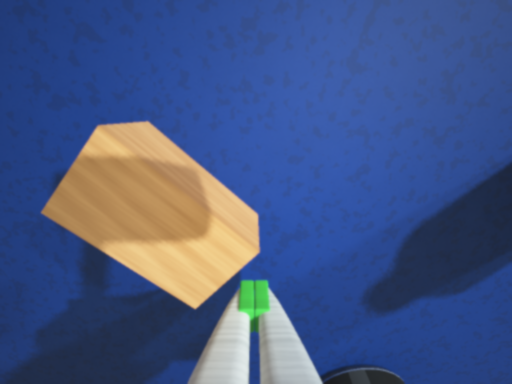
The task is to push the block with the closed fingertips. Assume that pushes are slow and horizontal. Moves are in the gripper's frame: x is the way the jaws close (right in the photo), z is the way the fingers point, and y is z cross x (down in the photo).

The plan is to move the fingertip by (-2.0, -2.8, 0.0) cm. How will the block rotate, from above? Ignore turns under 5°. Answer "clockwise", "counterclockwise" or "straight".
counterclockwise
